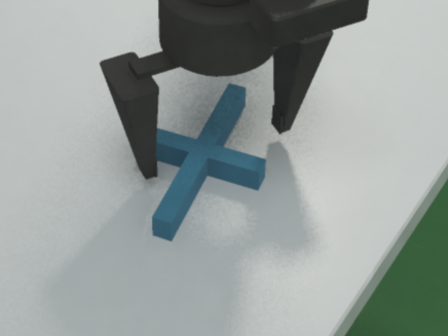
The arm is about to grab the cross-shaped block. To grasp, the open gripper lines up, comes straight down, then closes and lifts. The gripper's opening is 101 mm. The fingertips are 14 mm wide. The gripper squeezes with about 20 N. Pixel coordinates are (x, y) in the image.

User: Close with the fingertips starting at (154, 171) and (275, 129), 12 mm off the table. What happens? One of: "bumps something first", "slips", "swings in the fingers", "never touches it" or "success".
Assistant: success
